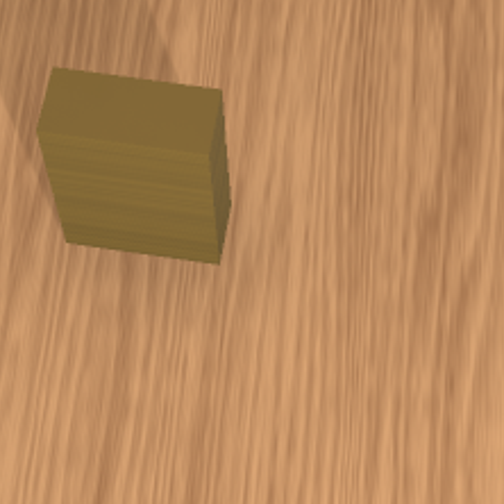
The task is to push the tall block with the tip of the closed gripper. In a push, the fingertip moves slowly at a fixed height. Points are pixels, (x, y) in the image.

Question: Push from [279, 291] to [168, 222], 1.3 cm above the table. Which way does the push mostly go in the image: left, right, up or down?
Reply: left

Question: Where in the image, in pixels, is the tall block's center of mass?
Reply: [140, 170]

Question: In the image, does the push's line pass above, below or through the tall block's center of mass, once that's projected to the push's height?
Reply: Through it

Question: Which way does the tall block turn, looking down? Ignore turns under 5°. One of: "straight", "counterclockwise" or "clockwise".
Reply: straight
